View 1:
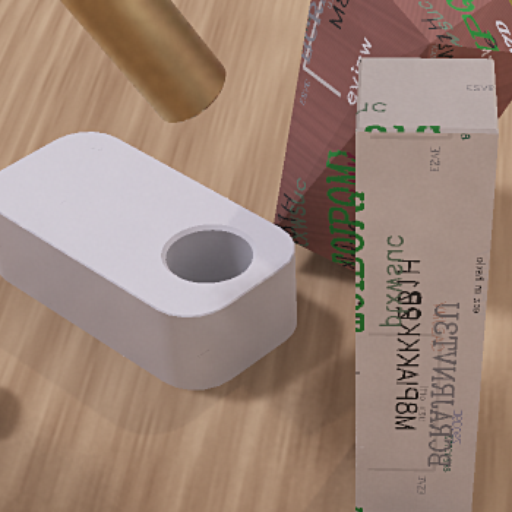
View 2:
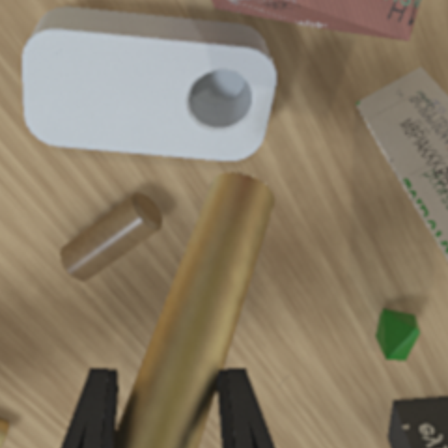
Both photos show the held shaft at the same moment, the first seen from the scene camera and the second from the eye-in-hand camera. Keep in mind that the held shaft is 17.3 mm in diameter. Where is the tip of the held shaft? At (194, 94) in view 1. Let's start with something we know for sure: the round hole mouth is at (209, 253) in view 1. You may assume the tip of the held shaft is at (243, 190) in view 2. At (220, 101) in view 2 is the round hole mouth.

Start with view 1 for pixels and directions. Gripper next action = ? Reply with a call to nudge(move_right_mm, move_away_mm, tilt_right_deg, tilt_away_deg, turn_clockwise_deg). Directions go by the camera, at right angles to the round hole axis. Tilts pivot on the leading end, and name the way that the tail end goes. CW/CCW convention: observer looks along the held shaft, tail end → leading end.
nudge(0.6, 4.6, 31, 3, 0)
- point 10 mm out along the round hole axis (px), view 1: (206, 218)
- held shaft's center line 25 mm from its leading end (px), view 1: (124, 9)
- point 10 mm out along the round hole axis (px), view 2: (223, 115)
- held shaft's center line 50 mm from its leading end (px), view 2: (179, 374)
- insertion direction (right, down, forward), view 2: [0.00, -0.56, 0.83]
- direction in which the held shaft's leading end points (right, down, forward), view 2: [0.34, -0.79, 0.50]
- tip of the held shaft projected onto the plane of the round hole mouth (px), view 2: (228, 111)
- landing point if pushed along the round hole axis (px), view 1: (207, 265)
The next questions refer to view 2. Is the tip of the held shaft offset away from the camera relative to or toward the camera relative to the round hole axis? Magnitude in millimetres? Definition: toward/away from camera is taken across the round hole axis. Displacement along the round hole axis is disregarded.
away, 4.2 mm
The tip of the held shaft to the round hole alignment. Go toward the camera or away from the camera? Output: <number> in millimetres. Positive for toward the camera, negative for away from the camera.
+4.2
